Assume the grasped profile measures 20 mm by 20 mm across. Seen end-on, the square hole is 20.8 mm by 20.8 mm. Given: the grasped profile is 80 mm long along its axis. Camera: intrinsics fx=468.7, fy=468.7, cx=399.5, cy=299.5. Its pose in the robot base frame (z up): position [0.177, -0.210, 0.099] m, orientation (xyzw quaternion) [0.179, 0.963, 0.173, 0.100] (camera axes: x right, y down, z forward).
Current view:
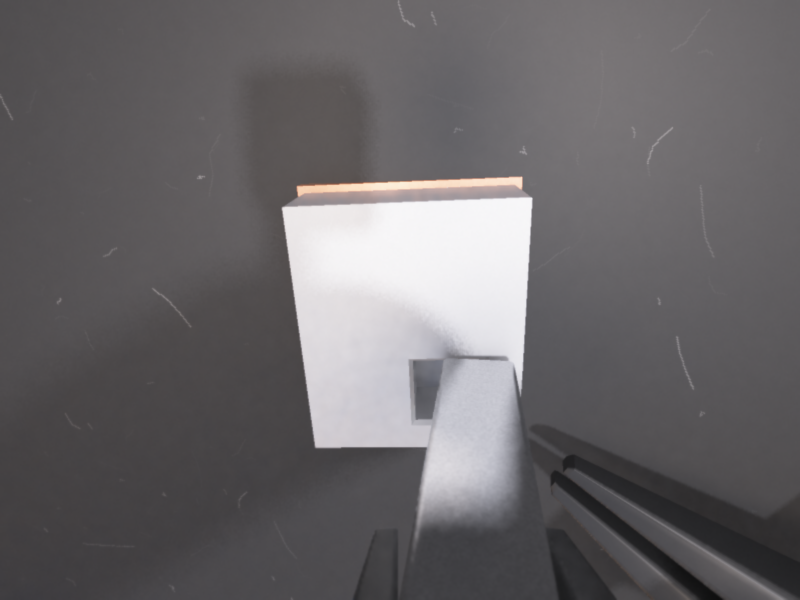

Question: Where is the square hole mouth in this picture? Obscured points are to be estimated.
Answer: [448, 392]
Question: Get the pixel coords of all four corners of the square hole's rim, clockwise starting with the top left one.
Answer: [412, 362], [484, 361], [483, 421], [415, 422]
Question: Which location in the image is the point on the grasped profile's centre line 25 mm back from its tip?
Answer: [477, 440]
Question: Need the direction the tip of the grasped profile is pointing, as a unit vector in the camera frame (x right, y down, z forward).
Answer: [0.16, -0.26, 0.95]
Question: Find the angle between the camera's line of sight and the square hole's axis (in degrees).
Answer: 33
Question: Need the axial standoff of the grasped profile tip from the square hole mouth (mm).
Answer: 4.4
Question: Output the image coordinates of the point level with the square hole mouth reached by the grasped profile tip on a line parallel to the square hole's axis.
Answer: [476, 384]
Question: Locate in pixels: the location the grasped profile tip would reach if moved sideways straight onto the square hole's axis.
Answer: [449, 401]
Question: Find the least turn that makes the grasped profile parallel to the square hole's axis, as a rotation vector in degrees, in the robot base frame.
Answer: [-8, -3, -1]
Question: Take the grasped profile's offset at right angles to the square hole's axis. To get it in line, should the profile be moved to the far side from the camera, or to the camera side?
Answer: To the far side from the camera, 1.9 mm.
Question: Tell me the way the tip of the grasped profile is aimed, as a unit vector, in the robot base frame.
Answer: [0.02, 0.11, -0.99]
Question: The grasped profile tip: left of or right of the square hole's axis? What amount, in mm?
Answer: 8.3 mm right
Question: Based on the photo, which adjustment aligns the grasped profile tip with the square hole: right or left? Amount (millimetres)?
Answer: 8.3 mm left
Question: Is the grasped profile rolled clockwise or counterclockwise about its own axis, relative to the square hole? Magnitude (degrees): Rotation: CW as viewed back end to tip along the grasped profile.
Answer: 1 deg clockwise
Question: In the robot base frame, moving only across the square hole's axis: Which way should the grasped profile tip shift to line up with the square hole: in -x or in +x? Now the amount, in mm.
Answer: 8.5 mm +x
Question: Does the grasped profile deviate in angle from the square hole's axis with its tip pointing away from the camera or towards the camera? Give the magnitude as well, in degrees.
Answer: 7 deg away
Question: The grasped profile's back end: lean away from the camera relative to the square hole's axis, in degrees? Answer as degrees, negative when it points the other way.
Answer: -7
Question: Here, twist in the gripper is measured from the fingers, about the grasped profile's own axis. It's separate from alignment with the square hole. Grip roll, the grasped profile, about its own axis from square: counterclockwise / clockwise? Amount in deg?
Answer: 1 deg counterclockwise
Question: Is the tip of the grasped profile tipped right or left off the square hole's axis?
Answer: Right
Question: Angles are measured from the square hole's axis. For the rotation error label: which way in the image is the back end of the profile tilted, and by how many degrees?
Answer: Left, 5°
